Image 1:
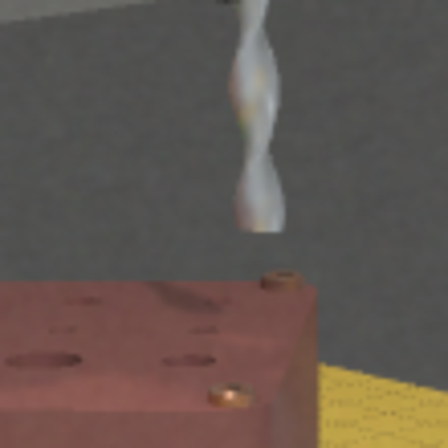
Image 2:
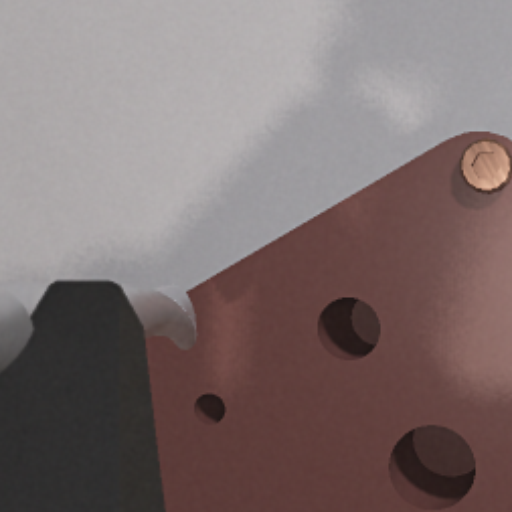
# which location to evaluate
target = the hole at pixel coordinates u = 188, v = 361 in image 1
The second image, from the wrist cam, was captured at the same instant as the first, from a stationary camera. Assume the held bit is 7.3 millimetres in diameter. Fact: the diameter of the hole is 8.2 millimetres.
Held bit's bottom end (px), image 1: [259, 228]
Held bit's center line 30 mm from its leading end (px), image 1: [251, 28]
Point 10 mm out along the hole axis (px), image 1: [186, 293]
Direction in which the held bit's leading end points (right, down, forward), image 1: [0.07, 0.96, 0.27]
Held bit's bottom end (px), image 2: [179, 317]
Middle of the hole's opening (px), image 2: [348, 328]
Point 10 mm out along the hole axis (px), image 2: [328, 335]
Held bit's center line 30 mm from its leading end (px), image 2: [58, 328]
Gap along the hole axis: 17.3 mm
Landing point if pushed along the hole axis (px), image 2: [235, 307]
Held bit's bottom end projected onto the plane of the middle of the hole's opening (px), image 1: [262, 344]
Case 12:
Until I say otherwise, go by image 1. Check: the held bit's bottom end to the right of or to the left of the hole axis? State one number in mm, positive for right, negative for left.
10.7
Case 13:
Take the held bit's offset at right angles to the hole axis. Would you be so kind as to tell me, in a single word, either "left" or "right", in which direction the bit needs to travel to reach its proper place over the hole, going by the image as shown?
left
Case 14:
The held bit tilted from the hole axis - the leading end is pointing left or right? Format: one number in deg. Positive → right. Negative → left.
1
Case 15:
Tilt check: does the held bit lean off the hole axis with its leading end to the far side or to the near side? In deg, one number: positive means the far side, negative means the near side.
6
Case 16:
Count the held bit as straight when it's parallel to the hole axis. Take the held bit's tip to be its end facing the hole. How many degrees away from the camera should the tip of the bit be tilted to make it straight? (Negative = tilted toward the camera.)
-6°
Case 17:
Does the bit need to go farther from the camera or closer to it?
Closer to the camera, by 10.2 mm.
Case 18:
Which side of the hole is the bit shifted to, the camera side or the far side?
The far side, 10.2 mm.
